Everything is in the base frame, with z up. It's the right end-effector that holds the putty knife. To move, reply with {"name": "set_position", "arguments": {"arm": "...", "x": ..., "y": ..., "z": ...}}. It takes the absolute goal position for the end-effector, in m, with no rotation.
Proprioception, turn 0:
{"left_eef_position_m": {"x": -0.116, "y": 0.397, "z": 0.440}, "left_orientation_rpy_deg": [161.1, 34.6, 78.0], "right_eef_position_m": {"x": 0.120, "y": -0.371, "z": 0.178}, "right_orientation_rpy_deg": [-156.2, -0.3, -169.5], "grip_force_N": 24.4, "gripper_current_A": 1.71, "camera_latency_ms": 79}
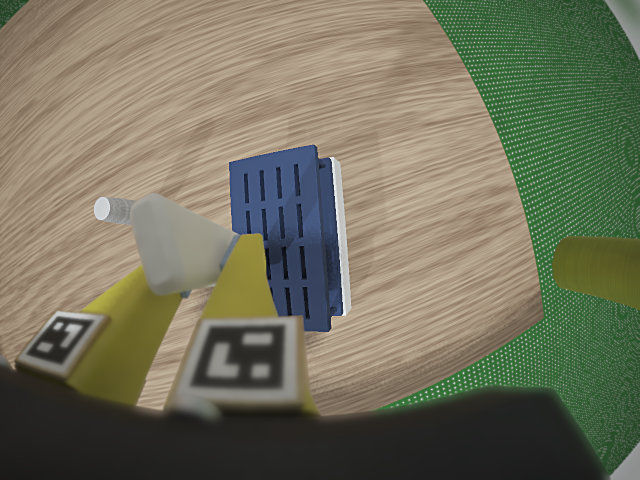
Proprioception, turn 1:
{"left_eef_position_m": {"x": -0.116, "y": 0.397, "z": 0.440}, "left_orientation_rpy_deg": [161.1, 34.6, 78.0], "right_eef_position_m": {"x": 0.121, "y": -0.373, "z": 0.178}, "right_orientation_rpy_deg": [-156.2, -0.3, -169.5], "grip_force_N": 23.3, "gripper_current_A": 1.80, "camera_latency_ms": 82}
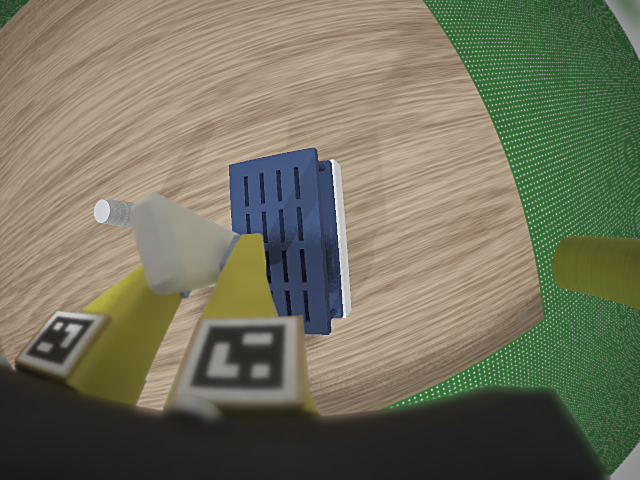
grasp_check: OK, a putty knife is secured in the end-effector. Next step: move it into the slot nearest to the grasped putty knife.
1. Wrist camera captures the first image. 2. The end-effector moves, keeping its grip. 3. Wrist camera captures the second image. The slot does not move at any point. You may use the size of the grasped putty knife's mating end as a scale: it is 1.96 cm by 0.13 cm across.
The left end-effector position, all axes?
{"x": -0.116, "y": 0.397, "z": 0.440}
